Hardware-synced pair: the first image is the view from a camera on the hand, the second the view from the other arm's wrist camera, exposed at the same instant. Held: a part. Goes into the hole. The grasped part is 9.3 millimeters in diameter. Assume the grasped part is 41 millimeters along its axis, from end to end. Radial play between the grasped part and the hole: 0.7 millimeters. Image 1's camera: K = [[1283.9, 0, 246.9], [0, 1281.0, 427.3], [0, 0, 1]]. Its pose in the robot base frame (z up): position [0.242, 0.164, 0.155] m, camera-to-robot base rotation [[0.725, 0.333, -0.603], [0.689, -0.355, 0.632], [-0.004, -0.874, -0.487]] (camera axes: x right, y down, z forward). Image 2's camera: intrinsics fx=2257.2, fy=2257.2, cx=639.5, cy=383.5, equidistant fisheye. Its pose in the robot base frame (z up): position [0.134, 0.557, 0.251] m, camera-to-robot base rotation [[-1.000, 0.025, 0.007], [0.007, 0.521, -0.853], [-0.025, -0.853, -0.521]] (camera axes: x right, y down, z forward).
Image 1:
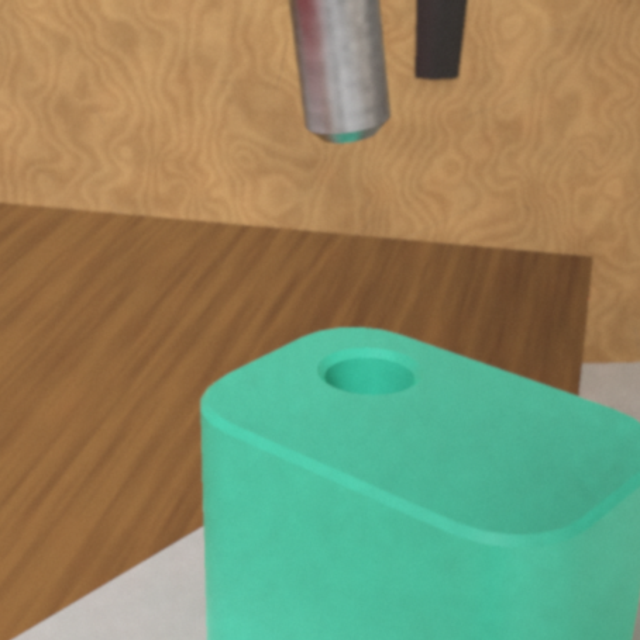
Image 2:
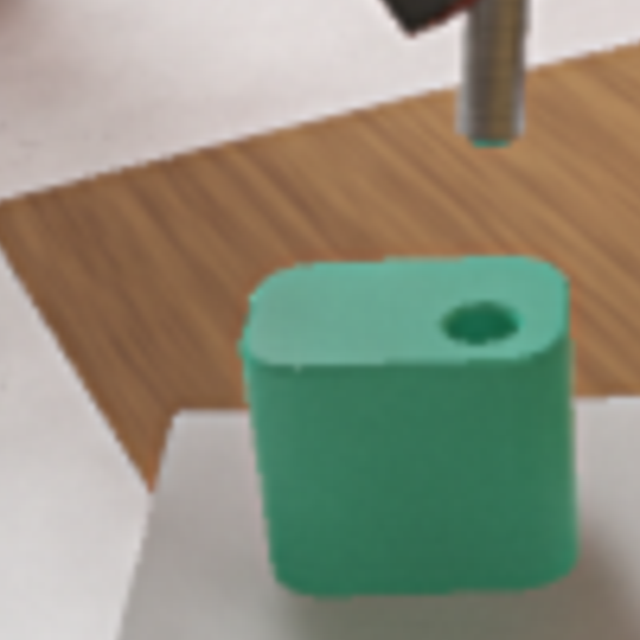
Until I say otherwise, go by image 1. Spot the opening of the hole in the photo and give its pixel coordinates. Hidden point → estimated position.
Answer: [369, 370]

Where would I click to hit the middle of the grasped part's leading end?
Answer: [349, 134]

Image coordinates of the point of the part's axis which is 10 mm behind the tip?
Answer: [338, 40]

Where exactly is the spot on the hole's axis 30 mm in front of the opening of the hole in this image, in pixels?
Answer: [381, 119]

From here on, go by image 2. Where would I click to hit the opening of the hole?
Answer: [481, 322]

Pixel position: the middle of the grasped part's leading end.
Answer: [489, 140]

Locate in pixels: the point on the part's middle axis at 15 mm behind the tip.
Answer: [495, 38]

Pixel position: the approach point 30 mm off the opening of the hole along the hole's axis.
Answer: [468, 136]

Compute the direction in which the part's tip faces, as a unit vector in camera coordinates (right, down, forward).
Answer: [-0.08, 0.90, 0.43]

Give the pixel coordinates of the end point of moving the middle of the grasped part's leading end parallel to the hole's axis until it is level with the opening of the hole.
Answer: [500, 315]

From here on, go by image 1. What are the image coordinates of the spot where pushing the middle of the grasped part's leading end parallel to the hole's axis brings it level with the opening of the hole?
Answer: [340, 369]

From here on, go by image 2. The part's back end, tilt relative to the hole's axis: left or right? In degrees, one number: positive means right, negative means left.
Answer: +7

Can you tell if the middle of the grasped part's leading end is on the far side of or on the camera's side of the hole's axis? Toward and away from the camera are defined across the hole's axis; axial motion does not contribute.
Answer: far side

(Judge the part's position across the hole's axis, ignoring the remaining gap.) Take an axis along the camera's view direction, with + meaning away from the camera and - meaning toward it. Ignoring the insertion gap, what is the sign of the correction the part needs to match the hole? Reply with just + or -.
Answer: -

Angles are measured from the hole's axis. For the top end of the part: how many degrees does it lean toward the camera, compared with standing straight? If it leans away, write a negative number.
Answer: -5°

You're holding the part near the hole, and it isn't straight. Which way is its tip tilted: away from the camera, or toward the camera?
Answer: toward
